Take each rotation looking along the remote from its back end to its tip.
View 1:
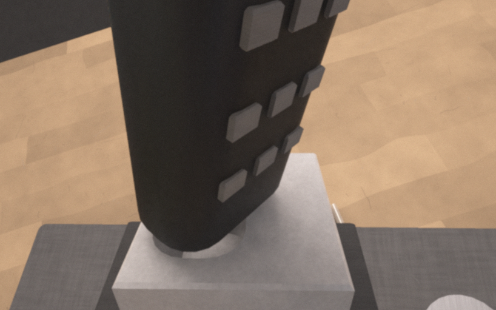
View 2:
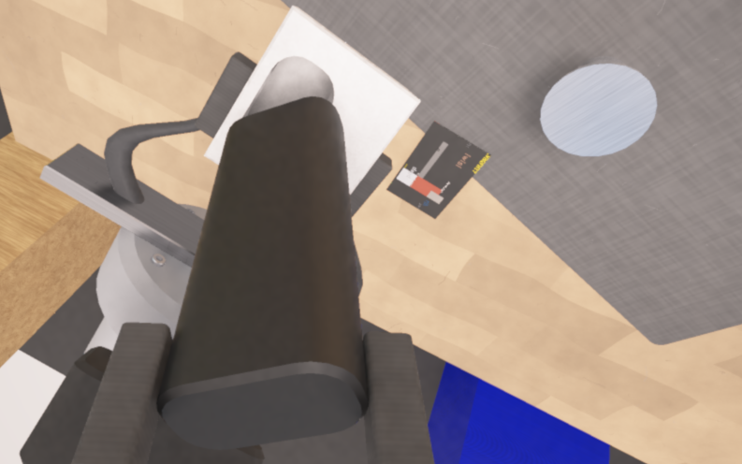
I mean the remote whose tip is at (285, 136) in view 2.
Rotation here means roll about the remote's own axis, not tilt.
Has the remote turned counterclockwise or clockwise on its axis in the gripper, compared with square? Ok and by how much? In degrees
Counterclockwise, 21°

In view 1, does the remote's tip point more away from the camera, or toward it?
Away

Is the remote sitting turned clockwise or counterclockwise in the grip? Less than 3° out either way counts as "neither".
Counterclockwise
